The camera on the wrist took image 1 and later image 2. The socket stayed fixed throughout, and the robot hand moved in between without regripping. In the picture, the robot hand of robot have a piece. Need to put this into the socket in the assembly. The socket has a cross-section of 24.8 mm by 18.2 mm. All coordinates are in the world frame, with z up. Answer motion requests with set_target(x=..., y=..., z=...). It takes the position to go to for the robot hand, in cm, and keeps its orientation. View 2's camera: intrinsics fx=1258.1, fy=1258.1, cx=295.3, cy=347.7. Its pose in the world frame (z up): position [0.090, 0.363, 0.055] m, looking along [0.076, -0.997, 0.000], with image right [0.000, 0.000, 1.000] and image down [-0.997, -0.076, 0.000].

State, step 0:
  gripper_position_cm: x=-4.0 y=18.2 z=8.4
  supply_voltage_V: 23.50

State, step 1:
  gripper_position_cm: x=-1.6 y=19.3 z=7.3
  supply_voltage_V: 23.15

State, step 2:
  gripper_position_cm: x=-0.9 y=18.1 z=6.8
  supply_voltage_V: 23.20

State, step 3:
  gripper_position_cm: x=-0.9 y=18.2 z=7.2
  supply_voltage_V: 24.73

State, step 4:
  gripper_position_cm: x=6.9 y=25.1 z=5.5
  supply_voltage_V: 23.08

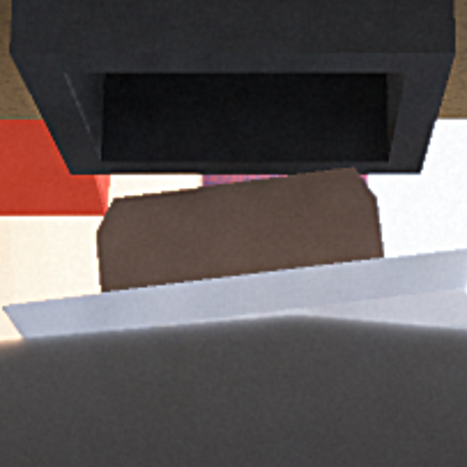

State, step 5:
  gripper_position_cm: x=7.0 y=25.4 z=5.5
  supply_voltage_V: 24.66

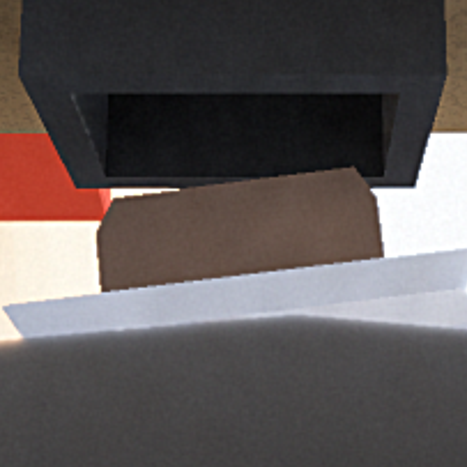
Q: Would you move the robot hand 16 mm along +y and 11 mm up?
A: set_target(x=7.0, y=27.0, z=6.6)
